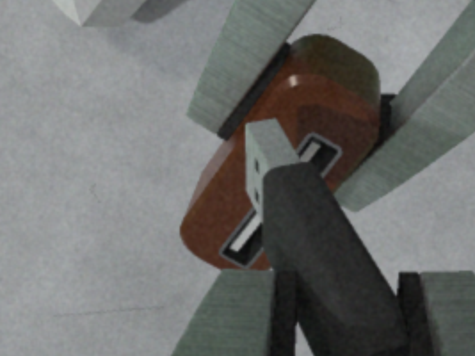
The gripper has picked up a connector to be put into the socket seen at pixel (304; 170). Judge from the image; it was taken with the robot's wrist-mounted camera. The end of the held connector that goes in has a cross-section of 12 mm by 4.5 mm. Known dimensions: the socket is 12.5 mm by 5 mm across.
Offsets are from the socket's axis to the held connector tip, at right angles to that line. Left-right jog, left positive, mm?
-6.8 mm

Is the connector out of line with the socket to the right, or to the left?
left

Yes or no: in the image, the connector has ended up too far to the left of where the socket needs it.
Yes

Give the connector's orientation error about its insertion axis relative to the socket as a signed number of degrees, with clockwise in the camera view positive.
-31°

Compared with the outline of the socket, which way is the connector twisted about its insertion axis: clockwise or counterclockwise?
It's twisted counterclockwise.

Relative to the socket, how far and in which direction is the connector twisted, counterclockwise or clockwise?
It's twisted 31° counterclockwise.

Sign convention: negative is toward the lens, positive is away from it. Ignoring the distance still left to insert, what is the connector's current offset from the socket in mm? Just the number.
-7.3

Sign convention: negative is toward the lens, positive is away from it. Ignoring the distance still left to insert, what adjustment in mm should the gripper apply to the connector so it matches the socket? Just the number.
7.3

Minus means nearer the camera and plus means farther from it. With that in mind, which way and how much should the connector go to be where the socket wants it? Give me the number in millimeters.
+7.3 mm

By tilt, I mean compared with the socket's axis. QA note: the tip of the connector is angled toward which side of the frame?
Left
